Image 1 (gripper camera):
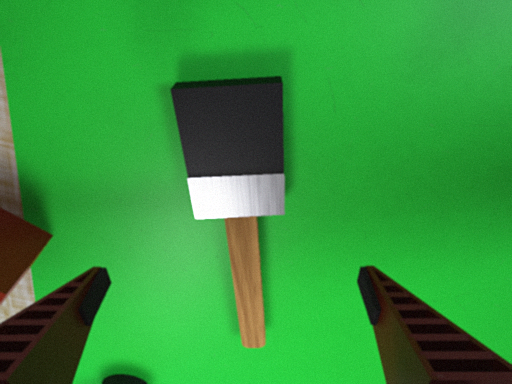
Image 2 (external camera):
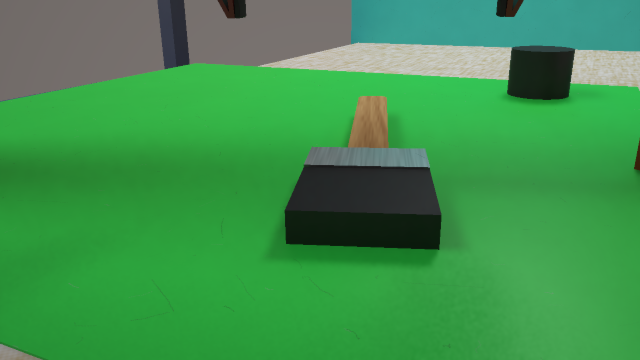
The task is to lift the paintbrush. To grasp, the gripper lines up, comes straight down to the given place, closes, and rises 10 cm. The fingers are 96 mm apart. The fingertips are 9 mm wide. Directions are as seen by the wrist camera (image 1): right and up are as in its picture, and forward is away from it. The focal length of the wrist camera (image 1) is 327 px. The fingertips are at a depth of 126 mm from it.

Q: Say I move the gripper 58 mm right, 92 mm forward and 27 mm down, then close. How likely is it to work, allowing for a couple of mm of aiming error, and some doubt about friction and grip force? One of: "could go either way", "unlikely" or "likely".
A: unlikely

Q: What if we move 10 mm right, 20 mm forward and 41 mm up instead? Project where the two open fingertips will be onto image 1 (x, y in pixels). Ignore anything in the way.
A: (152, 171) and (367, 169)

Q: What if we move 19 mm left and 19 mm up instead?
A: (60, 226) and (308, 224)

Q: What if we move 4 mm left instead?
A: (99, 274) and (347, 273)

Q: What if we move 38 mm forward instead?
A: (143, 255) and (334, 254)

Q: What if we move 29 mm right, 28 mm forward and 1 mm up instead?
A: (197, 256) and (400, 255)

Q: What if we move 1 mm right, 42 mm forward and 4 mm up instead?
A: (149, 246) and (335, 246)

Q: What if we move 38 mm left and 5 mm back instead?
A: (2, 277) and (259, 276)
